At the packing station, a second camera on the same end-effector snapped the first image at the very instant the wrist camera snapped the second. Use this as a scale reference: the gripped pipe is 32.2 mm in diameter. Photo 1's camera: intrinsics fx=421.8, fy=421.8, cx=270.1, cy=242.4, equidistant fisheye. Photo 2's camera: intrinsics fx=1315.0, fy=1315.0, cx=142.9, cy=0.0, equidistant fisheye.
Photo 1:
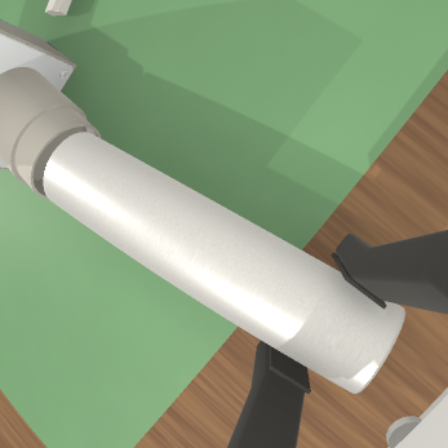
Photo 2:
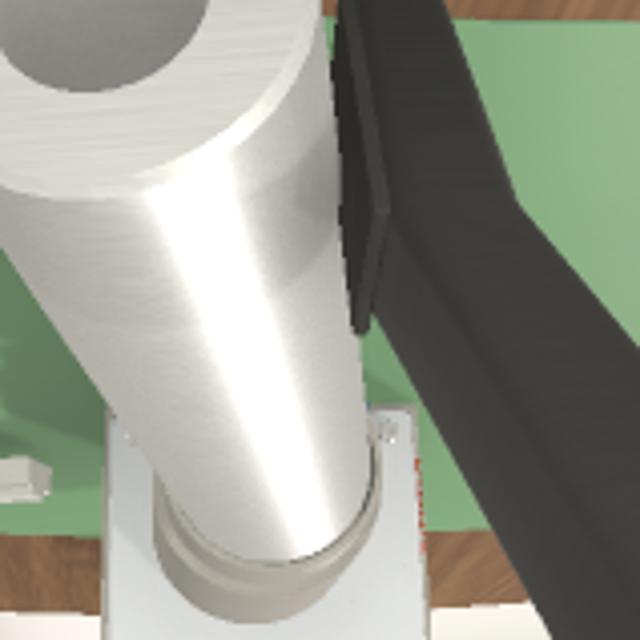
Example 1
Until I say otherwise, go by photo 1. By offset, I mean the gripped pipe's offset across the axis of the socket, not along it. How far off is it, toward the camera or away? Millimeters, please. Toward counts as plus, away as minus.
+2 mm
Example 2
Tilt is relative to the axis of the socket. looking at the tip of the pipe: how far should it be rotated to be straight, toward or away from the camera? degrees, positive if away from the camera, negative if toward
-3°
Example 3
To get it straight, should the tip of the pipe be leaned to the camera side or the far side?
Lean it 3° to the camera side.
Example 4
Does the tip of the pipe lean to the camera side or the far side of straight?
It leans to the far side, by 3°.
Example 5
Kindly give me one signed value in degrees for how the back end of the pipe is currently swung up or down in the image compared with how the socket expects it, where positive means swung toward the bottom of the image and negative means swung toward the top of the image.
-9°
